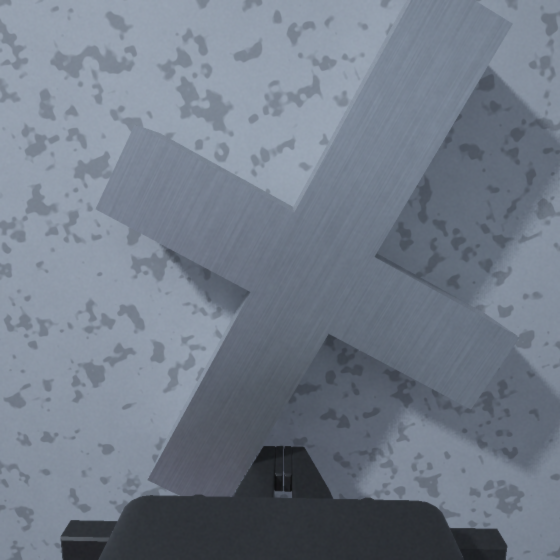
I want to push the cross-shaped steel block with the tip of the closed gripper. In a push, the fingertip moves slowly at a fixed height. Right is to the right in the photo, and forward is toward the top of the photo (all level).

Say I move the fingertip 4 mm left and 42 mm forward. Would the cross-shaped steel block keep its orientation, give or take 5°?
No

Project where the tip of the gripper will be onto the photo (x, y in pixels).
(271, 320)

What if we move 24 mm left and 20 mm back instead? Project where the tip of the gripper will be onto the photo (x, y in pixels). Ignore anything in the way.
(207, 511)

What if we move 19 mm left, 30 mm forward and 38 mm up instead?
(196, 420)

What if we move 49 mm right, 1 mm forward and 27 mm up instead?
(479, 511)
